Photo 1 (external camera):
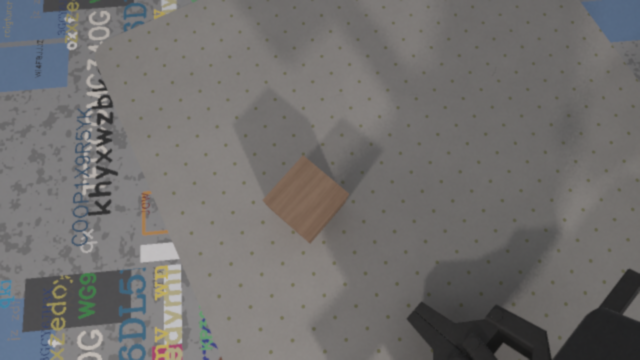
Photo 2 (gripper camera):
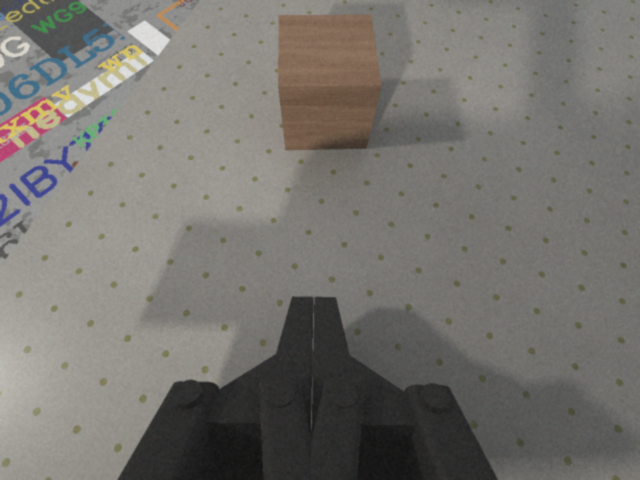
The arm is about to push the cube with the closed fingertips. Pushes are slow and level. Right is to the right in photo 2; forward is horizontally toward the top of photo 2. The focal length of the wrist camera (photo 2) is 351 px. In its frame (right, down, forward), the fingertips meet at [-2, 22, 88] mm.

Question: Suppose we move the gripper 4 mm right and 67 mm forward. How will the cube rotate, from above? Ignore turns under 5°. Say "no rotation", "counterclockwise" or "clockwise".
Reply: no rotation
